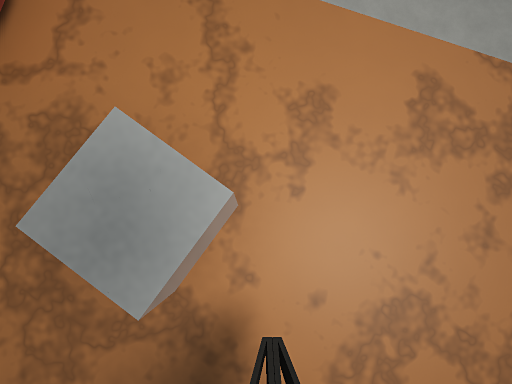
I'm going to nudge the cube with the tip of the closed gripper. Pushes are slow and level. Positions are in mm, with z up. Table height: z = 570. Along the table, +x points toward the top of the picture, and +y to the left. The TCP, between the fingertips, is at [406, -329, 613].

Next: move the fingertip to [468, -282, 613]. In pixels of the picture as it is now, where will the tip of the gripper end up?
[154, 184]

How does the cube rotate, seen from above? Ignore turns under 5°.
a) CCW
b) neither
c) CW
a

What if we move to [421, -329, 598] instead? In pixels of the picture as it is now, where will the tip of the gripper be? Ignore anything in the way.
[268, 296]

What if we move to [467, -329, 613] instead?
[270, 187]

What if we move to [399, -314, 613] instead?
[232, 361]

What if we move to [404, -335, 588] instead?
[279, 329]

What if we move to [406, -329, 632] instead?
[275, 364]

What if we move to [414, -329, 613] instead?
[271, 320]

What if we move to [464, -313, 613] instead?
[230, 193]
